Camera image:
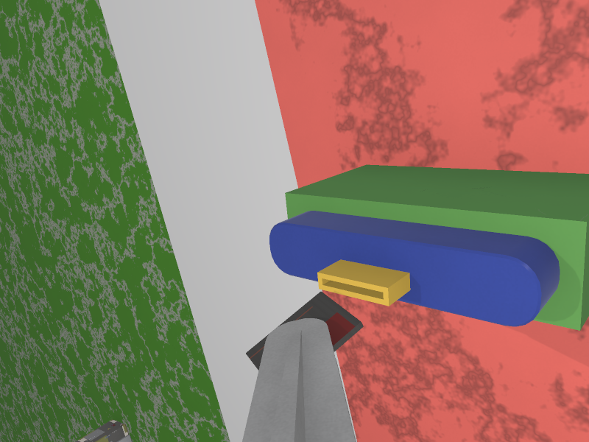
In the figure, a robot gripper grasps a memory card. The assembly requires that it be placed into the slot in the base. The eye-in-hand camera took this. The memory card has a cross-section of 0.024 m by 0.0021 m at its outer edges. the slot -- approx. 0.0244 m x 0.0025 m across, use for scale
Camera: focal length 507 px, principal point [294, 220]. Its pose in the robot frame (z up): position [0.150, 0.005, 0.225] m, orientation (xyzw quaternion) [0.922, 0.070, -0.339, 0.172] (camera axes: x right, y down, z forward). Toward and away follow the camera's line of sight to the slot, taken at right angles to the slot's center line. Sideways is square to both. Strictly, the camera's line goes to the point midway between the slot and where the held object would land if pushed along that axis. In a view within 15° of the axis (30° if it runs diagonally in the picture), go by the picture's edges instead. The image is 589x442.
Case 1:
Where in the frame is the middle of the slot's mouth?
[351, 288]

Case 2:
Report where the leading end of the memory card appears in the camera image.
[341, 307]

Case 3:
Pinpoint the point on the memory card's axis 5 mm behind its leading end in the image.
[329, 317]

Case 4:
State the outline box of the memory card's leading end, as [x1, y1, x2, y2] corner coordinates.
[321, 290, 364, 326]

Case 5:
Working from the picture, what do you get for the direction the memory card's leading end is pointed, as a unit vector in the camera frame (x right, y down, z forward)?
[0.77, -0.59, 0.23]

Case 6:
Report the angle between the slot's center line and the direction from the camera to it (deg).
43 deg

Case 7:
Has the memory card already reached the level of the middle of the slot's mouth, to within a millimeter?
no

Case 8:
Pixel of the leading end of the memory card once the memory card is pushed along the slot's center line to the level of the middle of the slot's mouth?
[358, 296]

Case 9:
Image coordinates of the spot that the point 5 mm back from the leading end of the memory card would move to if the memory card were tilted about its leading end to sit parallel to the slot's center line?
[331, 313]

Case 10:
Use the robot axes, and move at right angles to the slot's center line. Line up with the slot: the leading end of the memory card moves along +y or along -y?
+y

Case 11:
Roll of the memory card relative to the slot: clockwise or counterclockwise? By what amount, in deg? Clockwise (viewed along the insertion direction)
counterclockwise, 2 deg

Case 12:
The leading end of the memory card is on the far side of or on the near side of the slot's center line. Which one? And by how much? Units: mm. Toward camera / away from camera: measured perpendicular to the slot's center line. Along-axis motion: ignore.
near side, 0.5 mm

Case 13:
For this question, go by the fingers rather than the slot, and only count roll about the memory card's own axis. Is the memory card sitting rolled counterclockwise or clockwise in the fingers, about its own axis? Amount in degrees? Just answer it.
clockwise, 8 deg

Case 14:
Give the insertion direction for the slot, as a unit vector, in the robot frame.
[0.00, 0.00, -1.00]

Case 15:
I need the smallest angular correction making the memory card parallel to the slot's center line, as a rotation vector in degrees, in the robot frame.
[-29, 19, 0]

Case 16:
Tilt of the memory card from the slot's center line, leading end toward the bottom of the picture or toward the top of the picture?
up

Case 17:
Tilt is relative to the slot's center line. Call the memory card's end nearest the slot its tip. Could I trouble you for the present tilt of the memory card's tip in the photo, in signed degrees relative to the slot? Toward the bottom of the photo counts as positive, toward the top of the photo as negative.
-7°

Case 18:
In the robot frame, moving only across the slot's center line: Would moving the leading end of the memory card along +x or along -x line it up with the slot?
-x

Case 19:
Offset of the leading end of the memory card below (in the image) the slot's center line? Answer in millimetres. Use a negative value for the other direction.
3.3

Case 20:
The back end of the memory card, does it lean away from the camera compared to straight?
Yes
